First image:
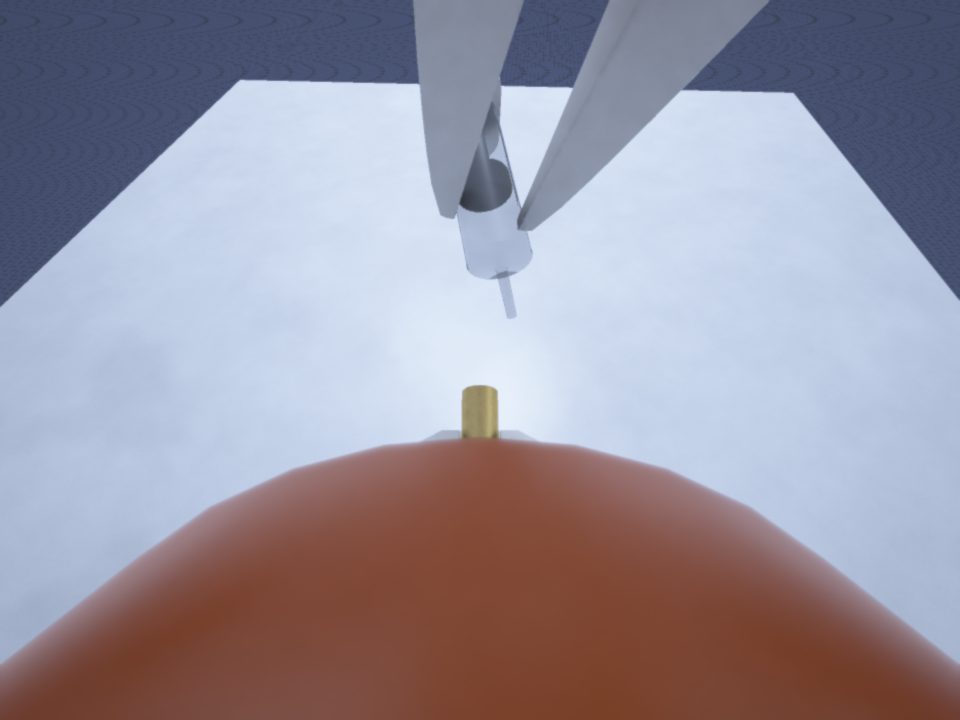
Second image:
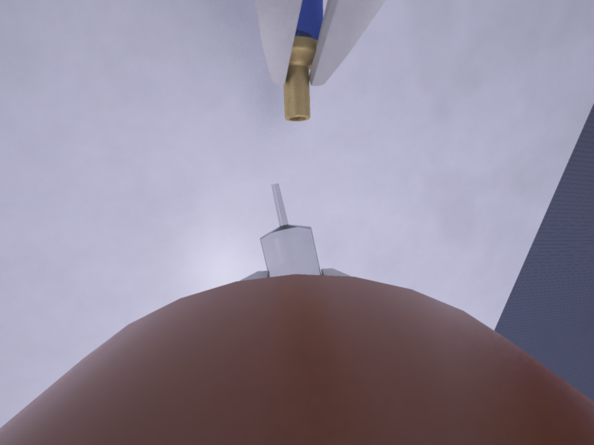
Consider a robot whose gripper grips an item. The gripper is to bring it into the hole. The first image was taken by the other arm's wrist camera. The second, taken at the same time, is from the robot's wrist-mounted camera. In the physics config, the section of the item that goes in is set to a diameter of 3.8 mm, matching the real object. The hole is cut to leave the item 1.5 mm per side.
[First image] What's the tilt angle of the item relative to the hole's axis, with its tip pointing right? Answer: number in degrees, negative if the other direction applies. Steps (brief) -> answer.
Tip at [511, 316]
50 mm back along its center line: [483, 187]
If it were straight, that would be at [507, 190]
The difference has a component of 24.5 px left
At about 2.92 px/mm, that's 24.5 / 2.92 = 8.4 mm
Its rear end leans asin(8.4 / 50) = 10° that way, so its tip points right
Answer: 10
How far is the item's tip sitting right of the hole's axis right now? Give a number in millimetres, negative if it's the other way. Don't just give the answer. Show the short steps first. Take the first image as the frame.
Tip at [511, 316], hole at [479, 390]
Gap along the axis ≈ 24.9 mm
Pushed straight in, it lands at [514, 393]
Its miss has a component of 34.3 px right
Scale that way ≈ 3.58 px/mm
Offset = 34.3 / 3.58 = 9.6 mm
Answer: 9.6
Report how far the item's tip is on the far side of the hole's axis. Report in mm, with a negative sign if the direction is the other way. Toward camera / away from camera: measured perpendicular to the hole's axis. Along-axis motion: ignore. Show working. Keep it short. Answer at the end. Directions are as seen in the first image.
The first image: tip at [511, 316], hole at [479, 390]
The second image: tip at [274, 184], hole at [297, 118]
Let g be the gap along the axis, d the offset away from the first image's camera, and s the offset to the right in the first image
s ≈ 9.6 mm
In the first image it looks 22.4 mm out along the axis: 0.93 g - 0.36 d + 0.01 s = 22.4
In the second image it looks 24.3 mm out along the axis: 0.98 g + 0.2 d - 0.06 s = 24.3
Solving: g = 24.9 mm, d = 2.4 mm
Answer: 2.4
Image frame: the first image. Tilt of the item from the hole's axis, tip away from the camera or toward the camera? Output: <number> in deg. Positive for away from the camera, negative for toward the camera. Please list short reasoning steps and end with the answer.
Tip at [511, 316]
50 mm back along its center line: [483, 187]
If it were straight, that would be at [507, 190]
The difference has a component of 5.2 px toward the camera
At about 2.14 px/mm, that's 5.2 / 2.14 = 2.4 mm
Its rear end leans asin(2.4 / 50) = 3° that way, so its tip points away from the camera
Answer: 3
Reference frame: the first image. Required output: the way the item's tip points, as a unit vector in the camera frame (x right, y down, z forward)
[0.17, 0.91, -0.37]
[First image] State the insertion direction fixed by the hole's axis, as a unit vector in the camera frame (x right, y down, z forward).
[0.00, 0.91, -0.42]
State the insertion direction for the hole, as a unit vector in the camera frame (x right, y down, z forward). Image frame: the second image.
[-0.04, -0.99, -0.11]
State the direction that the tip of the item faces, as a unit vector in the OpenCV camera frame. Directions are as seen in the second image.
[-0.21, -0.97, -0.11]
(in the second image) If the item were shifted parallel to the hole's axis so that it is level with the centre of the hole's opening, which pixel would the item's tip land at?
[272, 119]
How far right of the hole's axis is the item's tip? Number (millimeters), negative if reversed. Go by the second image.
-9.9
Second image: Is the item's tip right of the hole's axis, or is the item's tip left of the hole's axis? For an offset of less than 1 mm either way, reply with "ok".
left
